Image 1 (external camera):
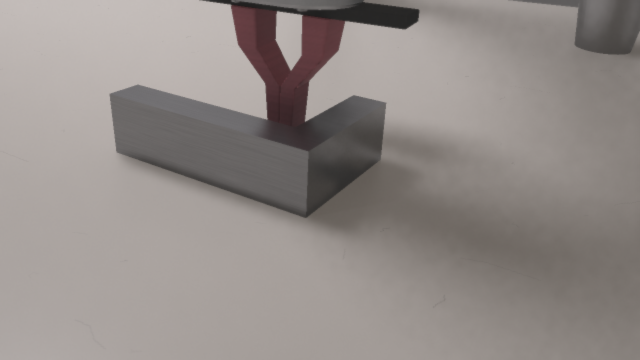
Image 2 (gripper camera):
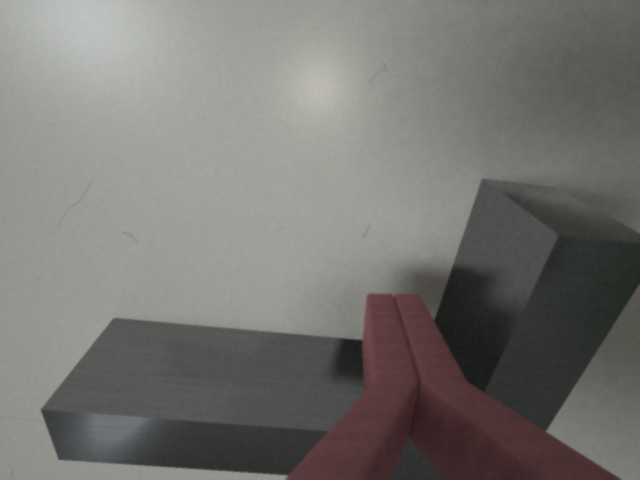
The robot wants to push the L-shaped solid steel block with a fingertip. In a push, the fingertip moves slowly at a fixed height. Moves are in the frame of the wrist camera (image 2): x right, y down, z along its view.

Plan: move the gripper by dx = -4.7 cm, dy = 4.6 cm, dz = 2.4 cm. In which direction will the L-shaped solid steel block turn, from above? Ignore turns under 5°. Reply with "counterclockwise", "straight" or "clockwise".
counterclockwise

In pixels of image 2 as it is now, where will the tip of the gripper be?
(230, 447)

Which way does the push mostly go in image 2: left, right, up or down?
left

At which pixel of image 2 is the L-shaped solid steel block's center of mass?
(359, 372)

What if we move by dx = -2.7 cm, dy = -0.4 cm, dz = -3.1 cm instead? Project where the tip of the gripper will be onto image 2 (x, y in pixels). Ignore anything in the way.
(264, 338)
